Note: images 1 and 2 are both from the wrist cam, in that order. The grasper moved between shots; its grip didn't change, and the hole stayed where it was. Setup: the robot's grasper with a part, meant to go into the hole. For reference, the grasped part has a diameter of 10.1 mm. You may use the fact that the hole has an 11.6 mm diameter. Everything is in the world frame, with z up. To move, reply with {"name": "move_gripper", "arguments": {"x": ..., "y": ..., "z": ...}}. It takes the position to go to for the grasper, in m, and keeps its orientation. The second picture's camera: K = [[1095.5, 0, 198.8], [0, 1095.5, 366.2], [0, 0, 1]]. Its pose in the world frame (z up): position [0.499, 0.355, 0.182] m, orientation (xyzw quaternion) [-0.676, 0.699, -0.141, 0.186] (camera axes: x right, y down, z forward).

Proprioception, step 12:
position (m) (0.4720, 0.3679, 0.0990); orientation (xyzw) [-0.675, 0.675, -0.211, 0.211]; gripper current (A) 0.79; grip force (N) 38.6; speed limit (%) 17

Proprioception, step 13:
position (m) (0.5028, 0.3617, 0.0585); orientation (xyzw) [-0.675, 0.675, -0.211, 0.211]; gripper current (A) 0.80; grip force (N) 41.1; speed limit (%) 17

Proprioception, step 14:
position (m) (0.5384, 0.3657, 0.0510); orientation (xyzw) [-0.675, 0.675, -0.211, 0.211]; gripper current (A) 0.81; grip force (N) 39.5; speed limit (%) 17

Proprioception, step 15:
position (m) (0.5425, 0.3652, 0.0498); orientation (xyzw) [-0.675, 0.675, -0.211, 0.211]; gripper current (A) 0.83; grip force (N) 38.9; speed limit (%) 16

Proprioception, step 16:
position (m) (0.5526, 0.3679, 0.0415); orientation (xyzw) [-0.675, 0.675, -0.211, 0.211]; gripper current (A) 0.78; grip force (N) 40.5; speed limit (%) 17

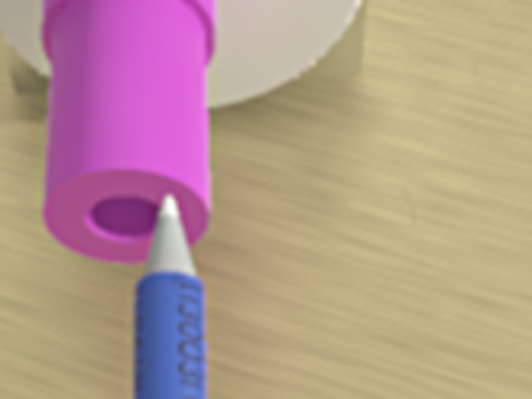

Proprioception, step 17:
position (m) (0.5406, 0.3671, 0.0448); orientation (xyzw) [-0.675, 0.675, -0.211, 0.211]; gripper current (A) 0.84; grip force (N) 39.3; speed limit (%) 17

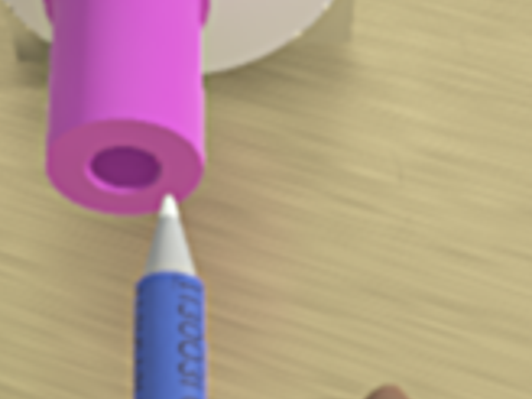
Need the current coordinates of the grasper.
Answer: (0.5406, 0.3671, 0.0448)
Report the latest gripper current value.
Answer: 0.84 A
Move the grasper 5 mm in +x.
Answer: {"name": "move_gripper", "arguments": {"x": 0.5456, "y": 0.3671, "z": 0.0448}}
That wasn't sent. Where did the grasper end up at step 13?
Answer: (0.5028, 0.3617, 0.0585)
